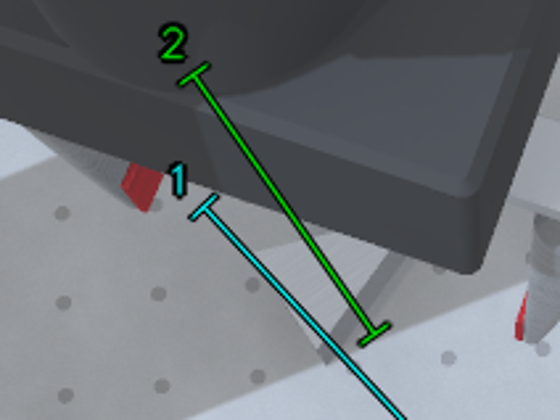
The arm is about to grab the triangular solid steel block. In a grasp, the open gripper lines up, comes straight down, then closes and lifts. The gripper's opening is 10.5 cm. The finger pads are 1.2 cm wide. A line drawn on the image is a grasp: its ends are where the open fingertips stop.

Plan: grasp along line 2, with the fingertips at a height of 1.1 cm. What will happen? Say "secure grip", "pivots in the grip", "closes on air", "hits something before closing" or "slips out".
secure grip
